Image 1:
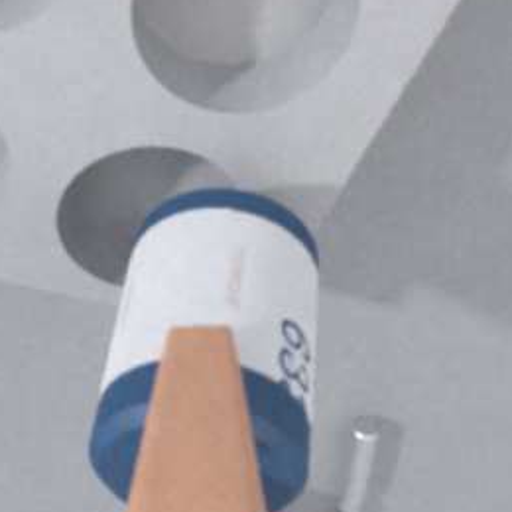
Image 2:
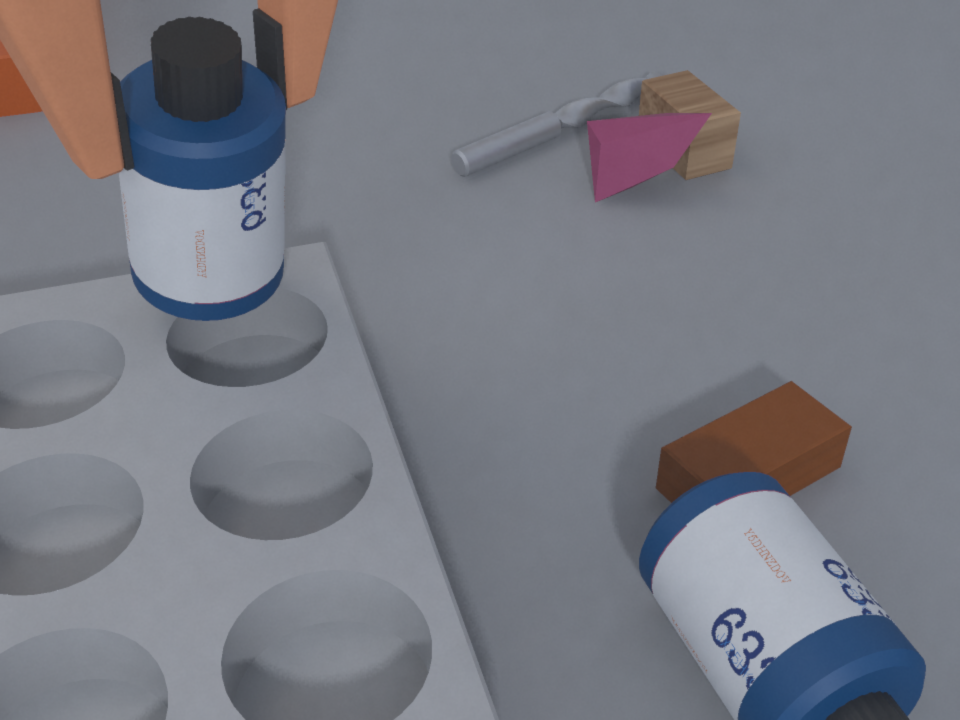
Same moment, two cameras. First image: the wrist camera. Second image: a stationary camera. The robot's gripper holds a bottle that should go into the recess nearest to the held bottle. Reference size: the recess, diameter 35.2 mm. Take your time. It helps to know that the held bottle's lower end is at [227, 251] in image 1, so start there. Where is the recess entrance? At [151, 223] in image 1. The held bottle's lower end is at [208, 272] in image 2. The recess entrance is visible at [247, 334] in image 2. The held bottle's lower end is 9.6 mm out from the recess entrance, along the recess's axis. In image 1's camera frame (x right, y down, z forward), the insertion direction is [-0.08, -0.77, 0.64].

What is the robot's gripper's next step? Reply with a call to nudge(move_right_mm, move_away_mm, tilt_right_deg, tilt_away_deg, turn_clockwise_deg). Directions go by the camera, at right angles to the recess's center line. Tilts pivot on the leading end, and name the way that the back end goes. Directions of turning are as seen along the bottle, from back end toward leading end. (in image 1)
nudge(-13.2, 0.1, 11, 0, 0)
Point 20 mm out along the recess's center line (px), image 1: [156, 301]
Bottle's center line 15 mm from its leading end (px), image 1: [218, 313]
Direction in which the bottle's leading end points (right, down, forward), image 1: [0.11, -0.77, 0.63]
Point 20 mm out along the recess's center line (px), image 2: [236, 260]
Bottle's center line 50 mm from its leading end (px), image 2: [198, 86]
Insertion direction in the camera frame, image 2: [0.00, 0.76, 0.65]
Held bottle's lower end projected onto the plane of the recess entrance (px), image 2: [214, 306]
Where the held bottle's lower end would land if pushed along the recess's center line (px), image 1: [222, 216]
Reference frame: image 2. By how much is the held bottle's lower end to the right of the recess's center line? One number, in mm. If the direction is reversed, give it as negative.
-6
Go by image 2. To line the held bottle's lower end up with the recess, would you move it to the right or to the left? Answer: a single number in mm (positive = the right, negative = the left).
6
